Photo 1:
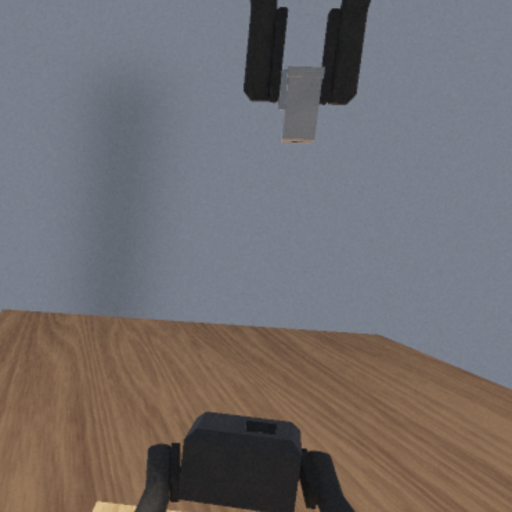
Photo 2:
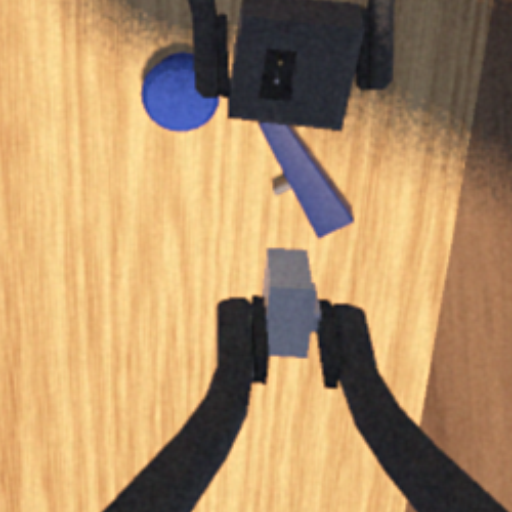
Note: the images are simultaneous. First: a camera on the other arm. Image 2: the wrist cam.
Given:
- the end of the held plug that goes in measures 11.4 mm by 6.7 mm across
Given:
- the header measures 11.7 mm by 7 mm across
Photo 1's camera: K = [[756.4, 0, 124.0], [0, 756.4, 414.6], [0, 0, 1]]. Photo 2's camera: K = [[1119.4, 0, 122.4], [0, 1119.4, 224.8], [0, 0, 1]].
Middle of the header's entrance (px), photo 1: [261, 427]
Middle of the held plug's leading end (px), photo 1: [296, 141]
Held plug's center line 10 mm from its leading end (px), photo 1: [302, 92]
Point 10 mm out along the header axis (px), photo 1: [266, 384]
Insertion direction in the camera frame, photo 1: [-0.08, 0.97, 0.22]
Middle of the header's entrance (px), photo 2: [279, 75]
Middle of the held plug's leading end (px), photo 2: [283, 277]
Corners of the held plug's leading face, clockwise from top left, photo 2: [266, 246], [307, 248], [300, 307], [260, 304]
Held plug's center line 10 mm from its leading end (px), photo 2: [287, 308]
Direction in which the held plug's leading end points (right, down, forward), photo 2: [0.07, -0.47, 0.88]
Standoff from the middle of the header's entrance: 62.6 mm
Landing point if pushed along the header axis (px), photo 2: [274, 104]
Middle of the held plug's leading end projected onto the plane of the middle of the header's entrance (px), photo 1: [261, 421]

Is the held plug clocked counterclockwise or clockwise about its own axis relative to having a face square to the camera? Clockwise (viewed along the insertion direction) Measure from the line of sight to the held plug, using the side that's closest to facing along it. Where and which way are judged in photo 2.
Clockwise

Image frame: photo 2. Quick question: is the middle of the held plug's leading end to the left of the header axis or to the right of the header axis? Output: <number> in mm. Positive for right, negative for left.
-1.4

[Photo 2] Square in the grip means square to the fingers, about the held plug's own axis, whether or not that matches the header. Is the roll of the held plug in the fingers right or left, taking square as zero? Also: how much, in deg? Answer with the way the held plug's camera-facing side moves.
0°

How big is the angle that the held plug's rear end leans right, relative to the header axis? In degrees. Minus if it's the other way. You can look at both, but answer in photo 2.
2

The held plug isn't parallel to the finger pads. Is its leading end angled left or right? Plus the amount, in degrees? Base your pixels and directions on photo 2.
0°

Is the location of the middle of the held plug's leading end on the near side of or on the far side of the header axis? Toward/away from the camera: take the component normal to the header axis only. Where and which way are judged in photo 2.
Far side

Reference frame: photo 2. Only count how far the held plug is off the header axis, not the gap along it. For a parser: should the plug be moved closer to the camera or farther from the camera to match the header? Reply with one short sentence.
It should be moved closer to the camera.
